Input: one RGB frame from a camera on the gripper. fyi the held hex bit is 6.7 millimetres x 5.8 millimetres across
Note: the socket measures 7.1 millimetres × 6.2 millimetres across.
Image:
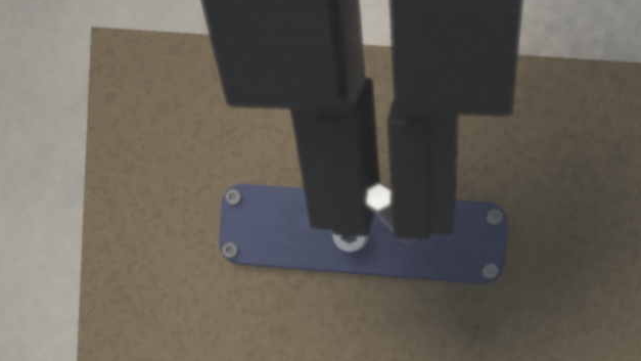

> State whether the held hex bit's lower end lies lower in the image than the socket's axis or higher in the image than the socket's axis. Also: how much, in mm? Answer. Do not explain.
0.2 mm lower

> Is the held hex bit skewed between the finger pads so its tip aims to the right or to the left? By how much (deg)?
0°

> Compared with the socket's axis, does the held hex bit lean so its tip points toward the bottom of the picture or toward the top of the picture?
down

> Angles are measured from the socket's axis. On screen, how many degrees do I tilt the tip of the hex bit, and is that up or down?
7°, up
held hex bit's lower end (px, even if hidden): [408, 235]
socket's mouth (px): [349, 234]
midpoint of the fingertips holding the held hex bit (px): [386, 212]
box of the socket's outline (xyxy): [340, 225, 357, 244]
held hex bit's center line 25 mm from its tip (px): [401, 225]
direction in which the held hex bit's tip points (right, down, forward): [0.06, 0.07, 1.00]

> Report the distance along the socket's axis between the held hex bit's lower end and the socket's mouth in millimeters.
Unclear when looking along the axis: probably 0 to 19 mm. A look from the side would help.
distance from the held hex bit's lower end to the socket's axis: 22.7 mm
